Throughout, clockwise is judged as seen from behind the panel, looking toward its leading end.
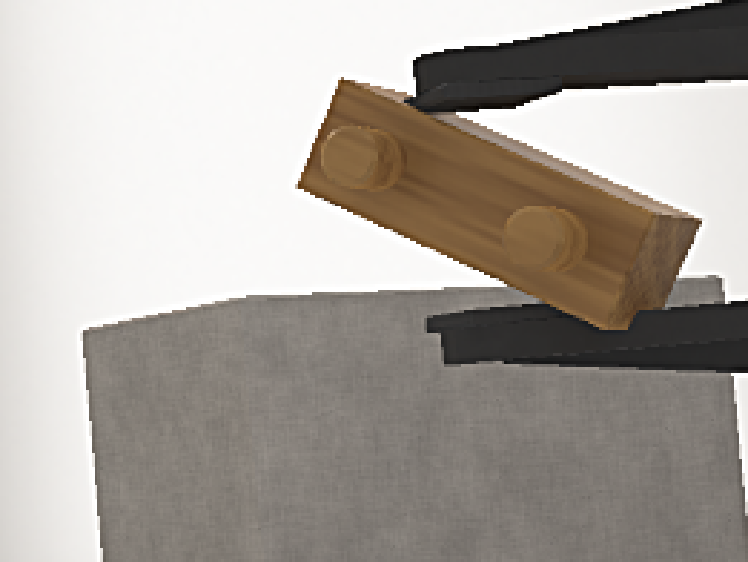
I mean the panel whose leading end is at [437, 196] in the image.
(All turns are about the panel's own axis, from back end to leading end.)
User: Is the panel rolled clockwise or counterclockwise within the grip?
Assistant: counterclockwise
